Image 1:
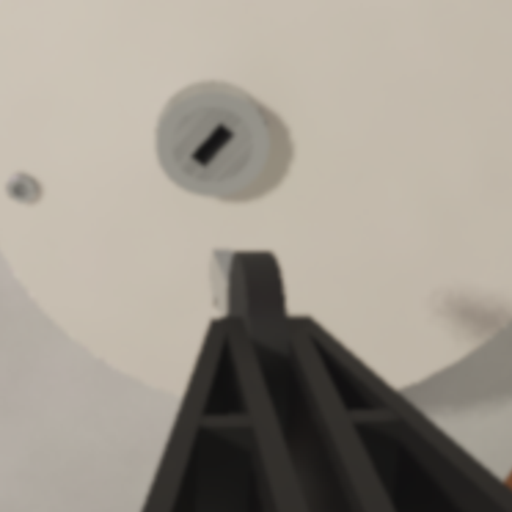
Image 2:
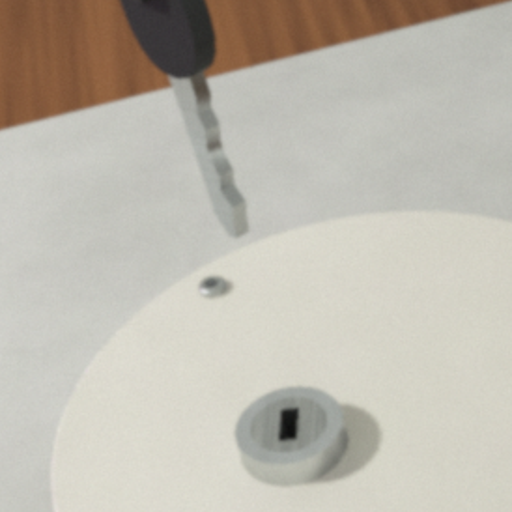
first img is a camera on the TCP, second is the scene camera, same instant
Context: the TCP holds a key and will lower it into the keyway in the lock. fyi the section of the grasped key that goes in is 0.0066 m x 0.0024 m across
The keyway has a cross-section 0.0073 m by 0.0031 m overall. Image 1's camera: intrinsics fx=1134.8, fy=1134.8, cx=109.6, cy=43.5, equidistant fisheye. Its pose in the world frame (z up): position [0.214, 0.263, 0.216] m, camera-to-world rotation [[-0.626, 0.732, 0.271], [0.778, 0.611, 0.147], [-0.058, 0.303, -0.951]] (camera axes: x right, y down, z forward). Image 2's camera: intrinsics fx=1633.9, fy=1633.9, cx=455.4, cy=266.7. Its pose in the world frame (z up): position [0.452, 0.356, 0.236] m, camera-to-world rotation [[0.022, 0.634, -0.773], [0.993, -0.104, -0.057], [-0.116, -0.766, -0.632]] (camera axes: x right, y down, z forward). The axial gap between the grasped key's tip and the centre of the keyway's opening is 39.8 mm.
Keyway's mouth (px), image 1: (212, 145)
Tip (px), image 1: (219, 270)
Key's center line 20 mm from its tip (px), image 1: (236, 313)
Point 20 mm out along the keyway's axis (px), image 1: (216, 200)
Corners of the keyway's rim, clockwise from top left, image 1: (220, 122), (235, 134), (204, 167), (189, 156)
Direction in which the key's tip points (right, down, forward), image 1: [0.00, -0.04, 1.00]
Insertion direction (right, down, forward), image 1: [0.06, -0.30, 0.95]
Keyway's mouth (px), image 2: (288, 424)
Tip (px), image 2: (239, 233)
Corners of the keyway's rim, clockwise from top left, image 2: (280, 409), (299, 407), (297, 439), (278, 441)
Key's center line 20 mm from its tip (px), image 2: (197, 108)
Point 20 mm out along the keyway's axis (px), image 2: (265, 333)
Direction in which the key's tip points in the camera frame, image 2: [0.24, 0.88, 0.41]
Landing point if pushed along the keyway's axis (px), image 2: (288, 425)
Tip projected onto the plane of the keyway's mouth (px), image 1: (211, 146)
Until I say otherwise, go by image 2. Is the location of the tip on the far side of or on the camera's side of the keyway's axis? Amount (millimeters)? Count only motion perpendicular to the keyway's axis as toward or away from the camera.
0.2 mm to the camera's side
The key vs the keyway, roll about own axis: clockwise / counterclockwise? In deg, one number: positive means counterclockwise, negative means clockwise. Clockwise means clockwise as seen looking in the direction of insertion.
39
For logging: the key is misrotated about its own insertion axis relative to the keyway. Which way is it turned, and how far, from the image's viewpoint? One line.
counterclockwise 39 degrees
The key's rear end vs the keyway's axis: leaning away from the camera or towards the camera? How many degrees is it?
15° away
